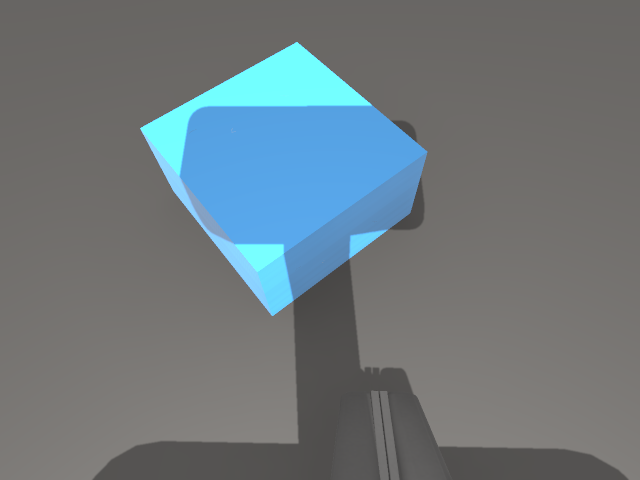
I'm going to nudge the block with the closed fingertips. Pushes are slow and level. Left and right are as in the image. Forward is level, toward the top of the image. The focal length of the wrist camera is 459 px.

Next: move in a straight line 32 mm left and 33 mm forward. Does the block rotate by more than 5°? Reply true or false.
true

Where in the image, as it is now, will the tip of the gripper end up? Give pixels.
(243, 263)

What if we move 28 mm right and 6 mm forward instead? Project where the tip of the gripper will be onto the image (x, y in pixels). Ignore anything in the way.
(502, 368)

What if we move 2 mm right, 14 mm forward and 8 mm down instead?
(379, 344)

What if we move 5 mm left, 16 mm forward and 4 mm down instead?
(352, 332)
